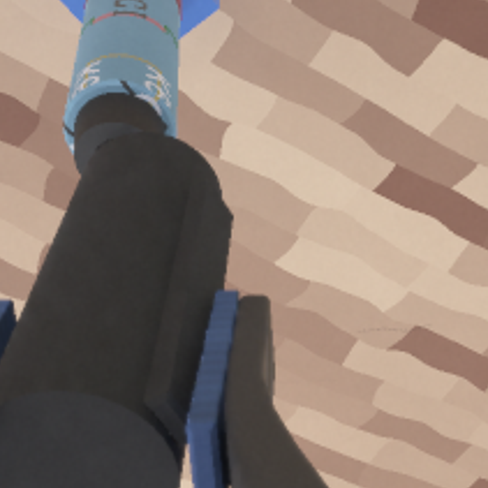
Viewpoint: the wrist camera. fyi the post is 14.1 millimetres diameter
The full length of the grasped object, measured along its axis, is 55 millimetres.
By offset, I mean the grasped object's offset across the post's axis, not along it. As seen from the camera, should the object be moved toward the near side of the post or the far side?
far
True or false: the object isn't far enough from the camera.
True
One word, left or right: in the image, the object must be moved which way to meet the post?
left
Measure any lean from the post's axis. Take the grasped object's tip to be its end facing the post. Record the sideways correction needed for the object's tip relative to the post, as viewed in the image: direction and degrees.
Left, 6°
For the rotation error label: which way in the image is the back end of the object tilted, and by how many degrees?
Left, 6°
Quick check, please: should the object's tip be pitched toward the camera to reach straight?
Yes
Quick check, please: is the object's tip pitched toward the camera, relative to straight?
No
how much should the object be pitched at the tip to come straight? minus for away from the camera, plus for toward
+7°
